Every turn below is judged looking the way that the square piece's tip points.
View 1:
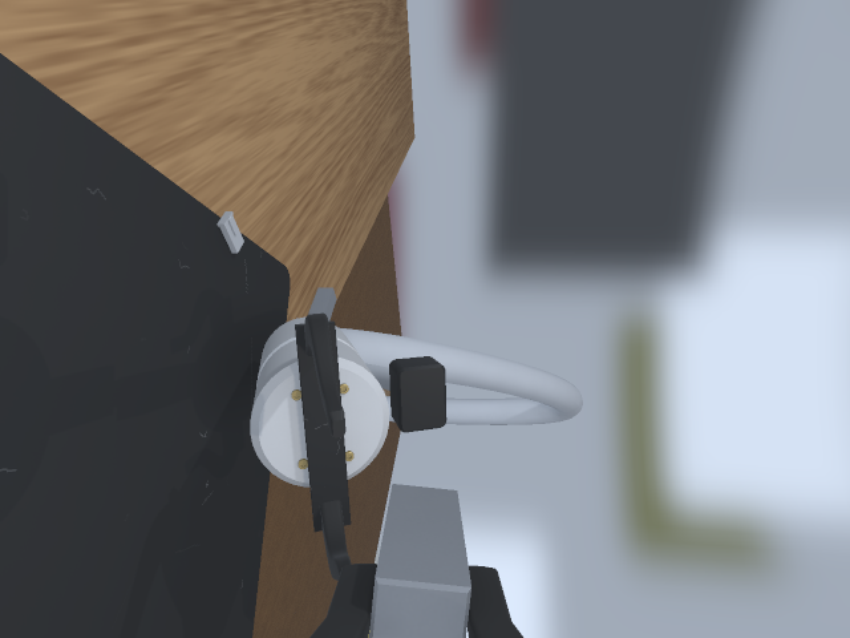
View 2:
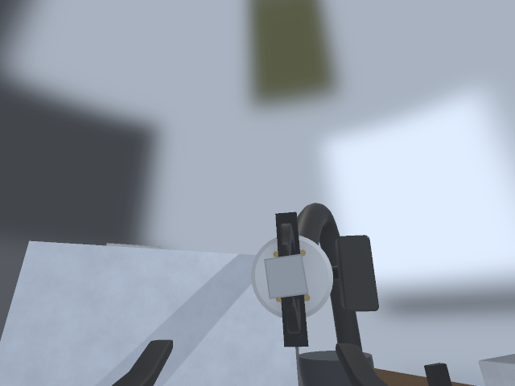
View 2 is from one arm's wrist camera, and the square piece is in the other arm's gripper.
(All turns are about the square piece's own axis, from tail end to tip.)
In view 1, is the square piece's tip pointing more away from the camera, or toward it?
away
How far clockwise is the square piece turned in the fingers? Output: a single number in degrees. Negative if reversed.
+5
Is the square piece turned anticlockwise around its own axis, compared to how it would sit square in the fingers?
no
